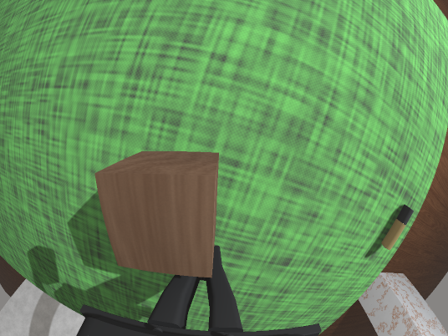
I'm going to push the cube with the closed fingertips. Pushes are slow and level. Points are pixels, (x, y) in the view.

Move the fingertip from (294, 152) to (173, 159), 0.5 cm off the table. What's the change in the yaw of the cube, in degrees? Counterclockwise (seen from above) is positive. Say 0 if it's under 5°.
52
